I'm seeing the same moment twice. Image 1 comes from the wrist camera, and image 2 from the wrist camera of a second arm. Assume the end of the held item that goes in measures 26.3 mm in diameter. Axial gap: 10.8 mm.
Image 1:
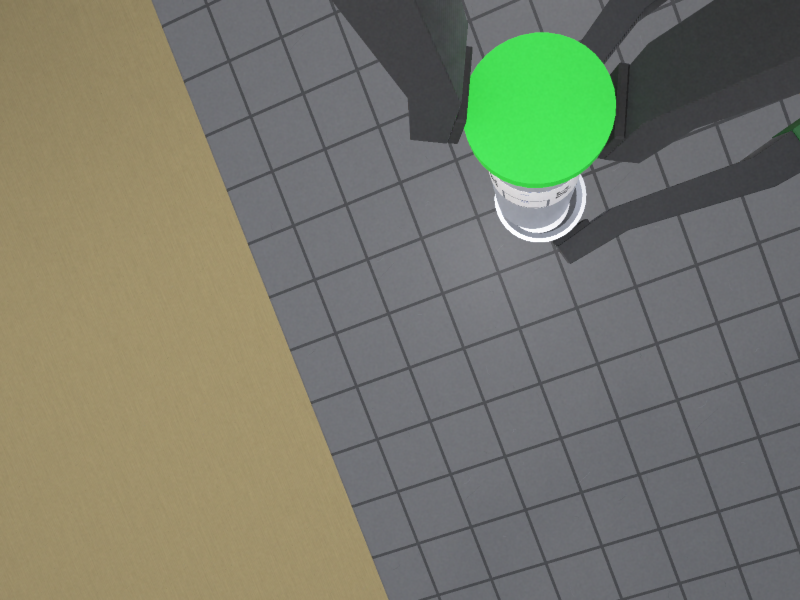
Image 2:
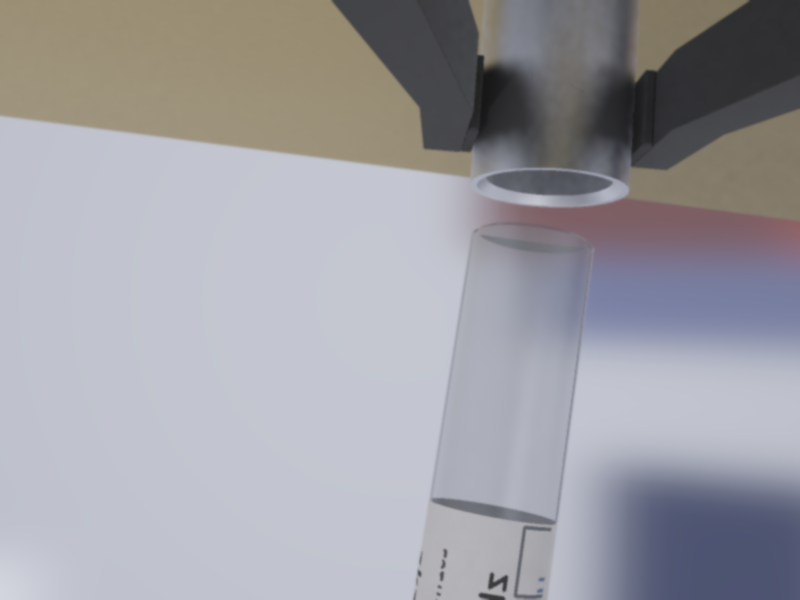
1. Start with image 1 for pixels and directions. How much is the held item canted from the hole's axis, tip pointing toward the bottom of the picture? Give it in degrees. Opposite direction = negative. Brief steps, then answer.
Tip at (533, 192)
50 mm back along its center line: (534, 166)
If it were straight, that would be at (534, 184)
The difference has a component of 17.6 px toward the top of the picture
At about 3.44 px/mm, that's 17.6 / 3.44 = 5.1 mm
Its tail end leans asin(5.1 / 50) = 6° that way, so its tip points toward the bottom of the picture
=> 6
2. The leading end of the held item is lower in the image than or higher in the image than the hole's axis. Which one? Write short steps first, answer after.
Tip at (533, 192), hole at (540, 197)
Gap along the axis ≈ 10.8 mm
Pushed straight in, it lands at (533, 193)
Its miss has a component of 3.1 px toward the top of the picture
Scale that way ≈ 2.71 px/mm
Offset = 3.1 / 2.71 = 1.1 mm
=> Higher
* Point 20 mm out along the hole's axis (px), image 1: (540, 194)
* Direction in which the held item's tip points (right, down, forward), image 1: [0.16, 0.01, 0.99]
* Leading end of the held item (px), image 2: (532, 238)
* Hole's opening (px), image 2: (548, 189)
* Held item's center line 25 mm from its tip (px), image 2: (515, 352)
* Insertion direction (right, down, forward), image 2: [0.09, -0.99, 0.09]
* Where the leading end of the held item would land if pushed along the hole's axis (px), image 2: (535, 189)
